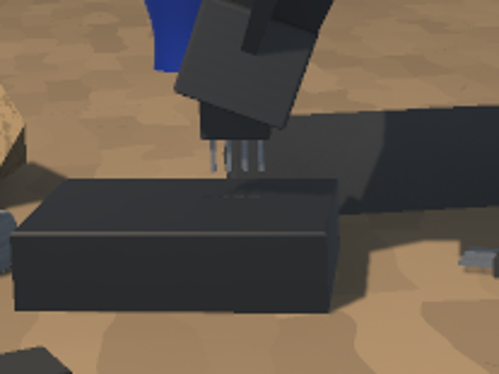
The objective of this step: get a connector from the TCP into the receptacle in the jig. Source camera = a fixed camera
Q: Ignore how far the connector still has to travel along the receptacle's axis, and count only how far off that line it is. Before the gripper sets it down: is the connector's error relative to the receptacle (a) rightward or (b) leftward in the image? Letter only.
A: a

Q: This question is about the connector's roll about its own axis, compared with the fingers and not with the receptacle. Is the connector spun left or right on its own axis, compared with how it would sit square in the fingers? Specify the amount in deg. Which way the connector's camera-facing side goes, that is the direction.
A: 0.0°
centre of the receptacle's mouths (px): (230, 197)
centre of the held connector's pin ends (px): (237, 171)
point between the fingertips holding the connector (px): (233, 99)
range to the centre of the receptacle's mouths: 31.7 cm
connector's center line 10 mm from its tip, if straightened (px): (236, 126)
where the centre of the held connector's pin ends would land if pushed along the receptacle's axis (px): (238, 197)
